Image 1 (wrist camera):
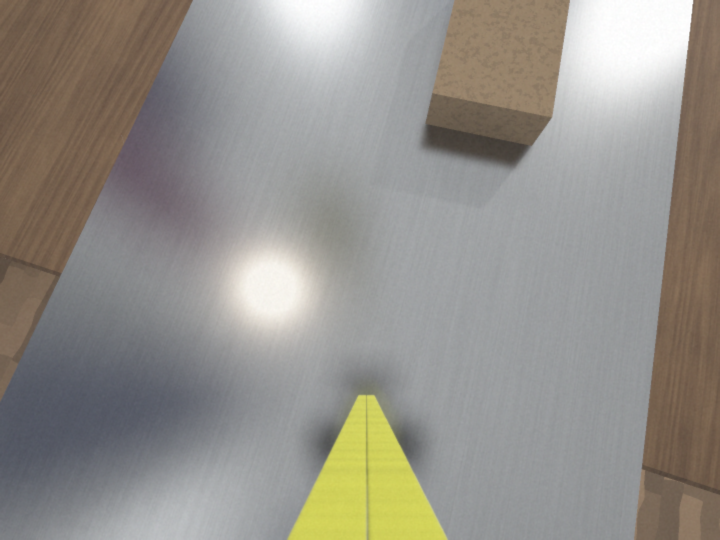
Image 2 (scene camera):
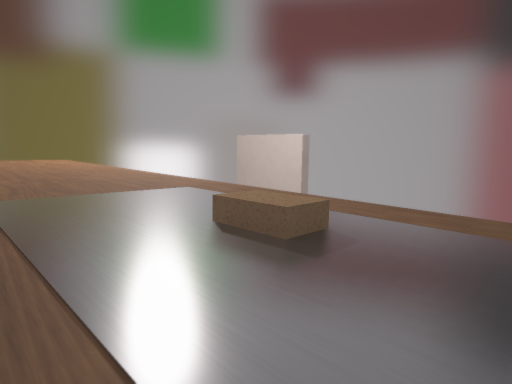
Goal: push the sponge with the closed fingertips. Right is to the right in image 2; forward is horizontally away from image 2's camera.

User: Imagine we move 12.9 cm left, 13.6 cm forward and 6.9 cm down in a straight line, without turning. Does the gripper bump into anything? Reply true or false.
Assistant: true
